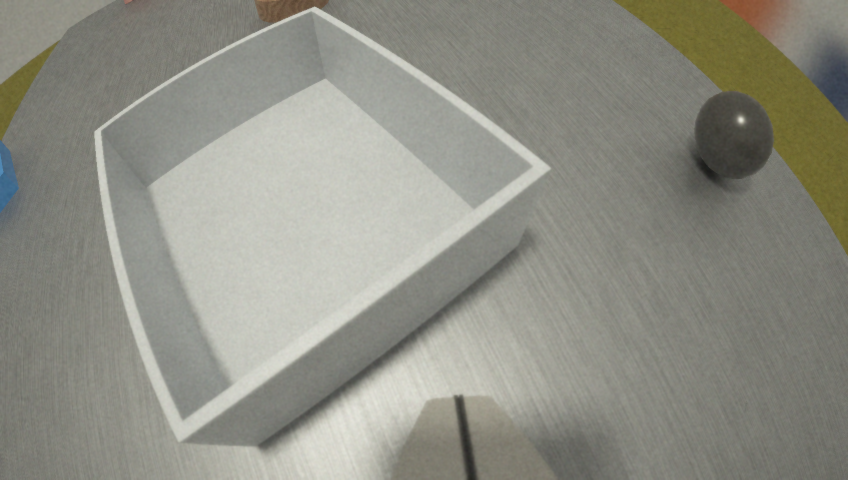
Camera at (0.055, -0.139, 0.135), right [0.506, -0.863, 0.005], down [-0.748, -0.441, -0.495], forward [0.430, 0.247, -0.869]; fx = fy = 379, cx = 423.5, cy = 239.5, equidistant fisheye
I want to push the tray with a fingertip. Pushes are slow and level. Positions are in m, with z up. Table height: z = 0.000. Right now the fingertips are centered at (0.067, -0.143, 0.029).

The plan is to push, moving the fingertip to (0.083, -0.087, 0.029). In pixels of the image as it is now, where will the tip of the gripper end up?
(326, 265)

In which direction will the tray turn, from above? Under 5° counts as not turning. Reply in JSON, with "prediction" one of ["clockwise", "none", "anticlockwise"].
{"prediction": "none"}

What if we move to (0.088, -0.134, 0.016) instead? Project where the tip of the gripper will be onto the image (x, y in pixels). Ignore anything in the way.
(462, 339)
